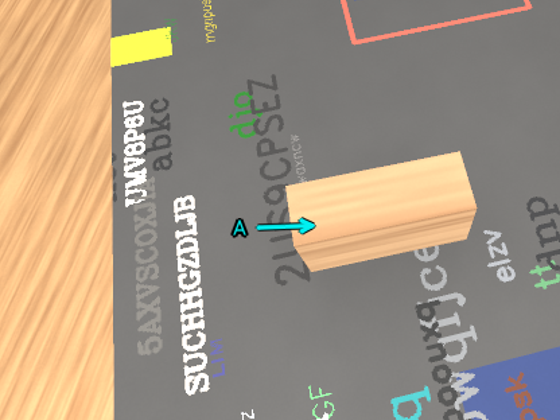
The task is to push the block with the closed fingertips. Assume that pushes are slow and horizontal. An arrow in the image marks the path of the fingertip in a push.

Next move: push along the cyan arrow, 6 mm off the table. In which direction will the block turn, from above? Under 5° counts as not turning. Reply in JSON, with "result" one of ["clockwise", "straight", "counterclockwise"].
{"result": "straight"}
